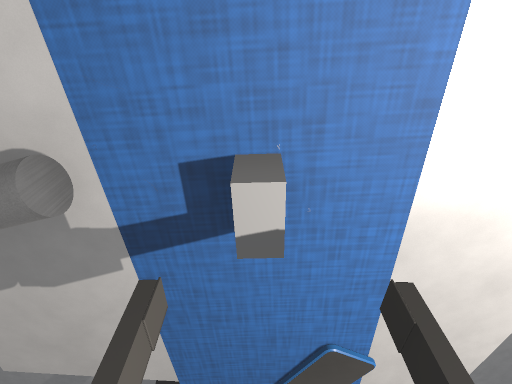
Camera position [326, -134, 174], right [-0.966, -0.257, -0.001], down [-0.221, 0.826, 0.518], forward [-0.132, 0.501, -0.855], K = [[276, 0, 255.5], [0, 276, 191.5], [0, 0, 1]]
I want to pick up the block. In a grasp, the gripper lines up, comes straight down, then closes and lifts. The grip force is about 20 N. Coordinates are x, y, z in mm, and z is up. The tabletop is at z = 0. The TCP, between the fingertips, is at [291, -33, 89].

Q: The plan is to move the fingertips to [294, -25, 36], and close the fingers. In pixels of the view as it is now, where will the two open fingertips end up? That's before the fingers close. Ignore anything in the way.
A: [182, 231] and [340, 233]

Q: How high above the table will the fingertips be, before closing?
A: 36 mm

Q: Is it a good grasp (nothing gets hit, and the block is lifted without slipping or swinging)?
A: Yes

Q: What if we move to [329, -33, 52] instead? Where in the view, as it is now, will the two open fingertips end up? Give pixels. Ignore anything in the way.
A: [113, 226] and [296, 228]

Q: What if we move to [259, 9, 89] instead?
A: [215, 350] and [399, 352]

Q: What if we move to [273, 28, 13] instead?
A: [205, 267] and [330, 268]

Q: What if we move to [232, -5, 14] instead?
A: [265, 248] and [396, 249]

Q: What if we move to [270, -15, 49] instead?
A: [213, 264] and [375, 266]

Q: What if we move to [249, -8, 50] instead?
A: [242, 278] and [399, 279]

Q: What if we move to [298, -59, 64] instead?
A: [169, 213] and [377, 215]
